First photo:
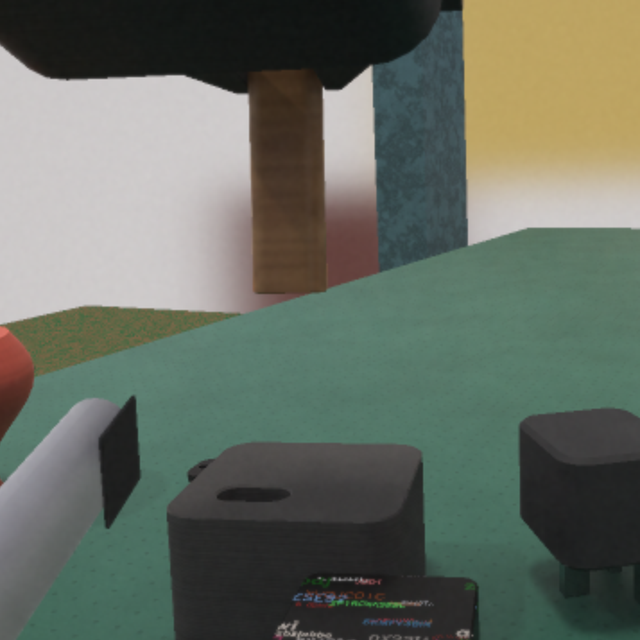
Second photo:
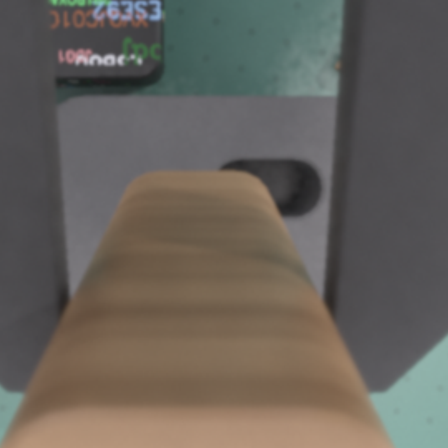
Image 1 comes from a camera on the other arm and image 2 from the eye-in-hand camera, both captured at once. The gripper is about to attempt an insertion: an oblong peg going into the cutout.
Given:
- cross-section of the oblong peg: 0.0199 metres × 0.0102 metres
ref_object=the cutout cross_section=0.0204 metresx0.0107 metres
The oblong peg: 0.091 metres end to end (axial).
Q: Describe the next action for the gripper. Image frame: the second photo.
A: Swing the oblong peg's tail end 5° toward the top of the picture, pivoting on its tip. Shift the oblong peg 13.0 mm to the right. Then slide it straight in.
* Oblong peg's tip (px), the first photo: [290, 292]
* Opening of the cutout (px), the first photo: [253, 492]
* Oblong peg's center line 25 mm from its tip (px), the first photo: [288, 198]
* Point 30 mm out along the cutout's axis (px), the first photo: [248, 386]
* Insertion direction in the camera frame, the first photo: [0.03, 0.99, 0.12]
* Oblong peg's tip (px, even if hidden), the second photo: [196, 209]
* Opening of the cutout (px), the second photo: [267, 188]
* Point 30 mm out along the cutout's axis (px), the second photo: [279, 196]
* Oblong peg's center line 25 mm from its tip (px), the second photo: [196, 245]
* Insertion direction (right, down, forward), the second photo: [0.00, -0.18, 0.98]
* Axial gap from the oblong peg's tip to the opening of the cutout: 55.8 mm
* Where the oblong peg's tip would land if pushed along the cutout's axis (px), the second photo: [197, 191]
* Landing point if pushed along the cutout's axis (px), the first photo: [299, 493]
